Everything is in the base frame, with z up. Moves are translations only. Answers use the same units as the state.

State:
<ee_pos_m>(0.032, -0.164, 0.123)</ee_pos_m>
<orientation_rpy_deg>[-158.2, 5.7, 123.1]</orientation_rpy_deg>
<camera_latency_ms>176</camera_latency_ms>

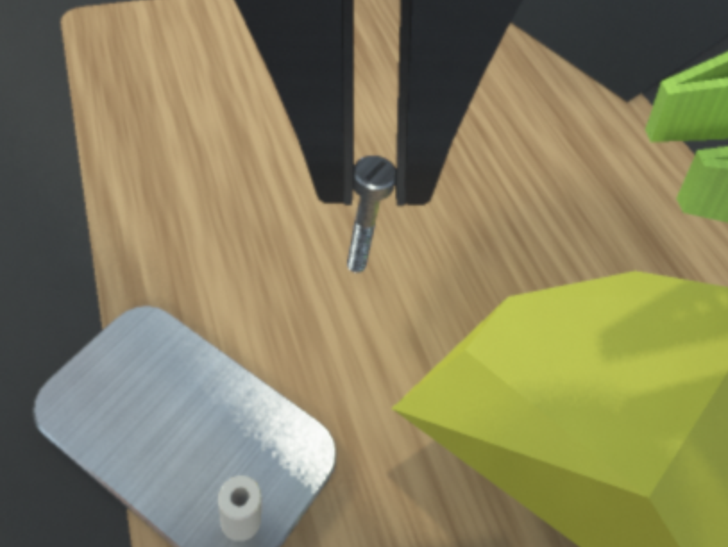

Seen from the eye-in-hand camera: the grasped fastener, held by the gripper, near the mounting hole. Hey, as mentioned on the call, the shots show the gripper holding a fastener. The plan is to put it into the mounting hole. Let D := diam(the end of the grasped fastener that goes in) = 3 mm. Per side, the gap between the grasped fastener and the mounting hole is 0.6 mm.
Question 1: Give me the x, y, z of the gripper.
(0.032, -0.164, 0.123)
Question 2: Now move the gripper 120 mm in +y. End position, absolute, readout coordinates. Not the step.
(0.032, -0.044, 0.123)
